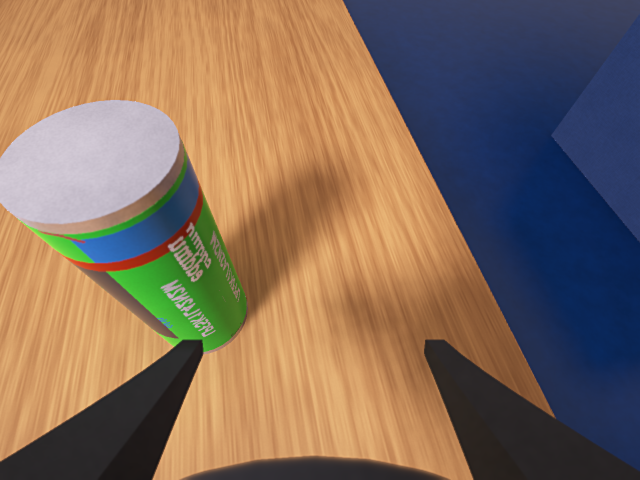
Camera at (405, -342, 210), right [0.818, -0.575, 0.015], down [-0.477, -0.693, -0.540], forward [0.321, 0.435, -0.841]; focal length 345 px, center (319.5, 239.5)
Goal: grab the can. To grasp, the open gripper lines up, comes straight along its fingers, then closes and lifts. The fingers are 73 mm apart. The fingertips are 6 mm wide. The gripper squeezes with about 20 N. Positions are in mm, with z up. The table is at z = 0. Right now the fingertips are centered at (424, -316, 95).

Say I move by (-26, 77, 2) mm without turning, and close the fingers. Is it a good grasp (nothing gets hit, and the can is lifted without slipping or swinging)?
Yes.

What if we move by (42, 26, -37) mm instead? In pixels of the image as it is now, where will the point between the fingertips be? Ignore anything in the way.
(354, 273)

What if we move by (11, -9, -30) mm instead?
(348, 369)

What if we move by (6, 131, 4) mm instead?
(172, 116)

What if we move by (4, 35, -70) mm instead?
(284, 324)

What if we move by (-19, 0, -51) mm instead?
(279, 403)

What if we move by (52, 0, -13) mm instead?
(418, 281)

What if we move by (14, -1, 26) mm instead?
(358, 292)

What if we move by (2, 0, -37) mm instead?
(318, 367)
